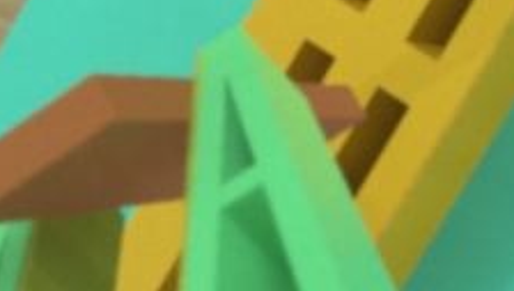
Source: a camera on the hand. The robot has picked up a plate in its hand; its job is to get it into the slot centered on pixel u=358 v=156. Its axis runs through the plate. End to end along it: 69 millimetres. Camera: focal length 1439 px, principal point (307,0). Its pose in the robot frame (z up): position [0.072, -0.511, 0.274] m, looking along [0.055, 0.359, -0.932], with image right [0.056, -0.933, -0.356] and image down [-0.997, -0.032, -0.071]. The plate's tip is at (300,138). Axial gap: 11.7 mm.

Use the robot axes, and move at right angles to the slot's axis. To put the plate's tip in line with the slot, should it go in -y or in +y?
-y

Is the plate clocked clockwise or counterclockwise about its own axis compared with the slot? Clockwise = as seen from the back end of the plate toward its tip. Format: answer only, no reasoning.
clockwise

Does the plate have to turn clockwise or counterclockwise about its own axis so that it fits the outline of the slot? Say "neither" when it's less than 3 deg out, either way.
counterclockwise

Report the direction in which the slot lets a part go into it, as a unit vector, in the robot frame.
[0.00, 0.00, -1.00]

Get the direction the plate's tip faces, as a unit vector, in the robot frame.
[0.00, 0.00, -1.00]

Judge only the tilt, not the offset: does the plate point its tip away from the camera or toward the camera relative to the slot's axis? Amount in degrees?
0 deg

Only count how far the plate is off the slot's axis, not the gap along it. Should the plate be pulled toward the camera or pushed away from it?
pulled

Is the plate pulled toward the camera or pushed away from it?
pushed

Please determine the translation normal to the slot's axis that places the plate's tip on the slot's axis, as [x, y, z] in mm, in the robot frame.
[-2.4, -4.3, 0.0]
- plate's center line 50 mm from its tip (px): (122,147)
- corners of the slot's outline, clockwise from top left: (378,85), (410,106), (338,226), (306,204)
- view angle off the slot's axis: 19 deg
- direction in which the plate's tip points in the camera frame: [0.36, 0.07, 0.93]
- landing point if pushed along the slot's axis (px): (330,137)
